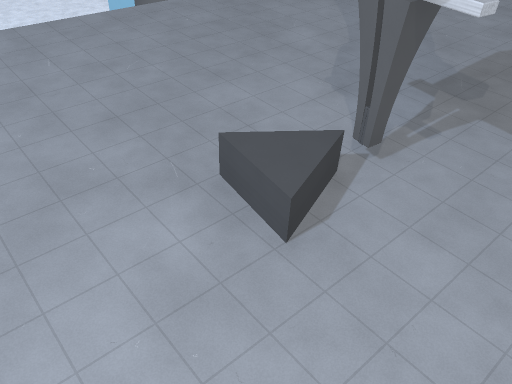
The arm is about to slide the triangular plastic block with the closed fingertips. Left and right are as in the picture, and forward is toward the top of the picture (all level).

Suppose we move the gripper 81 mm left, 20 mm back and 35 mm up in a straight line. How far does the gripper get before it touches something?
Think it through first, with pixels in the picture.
Path of the gripper's tip: (366, 141) to (241, 102)
Height above the table: 15 mm to 50 mm
After 19 mm, a finger hits the triangular plastic block at (344, 129).
Answer: About 19 mm
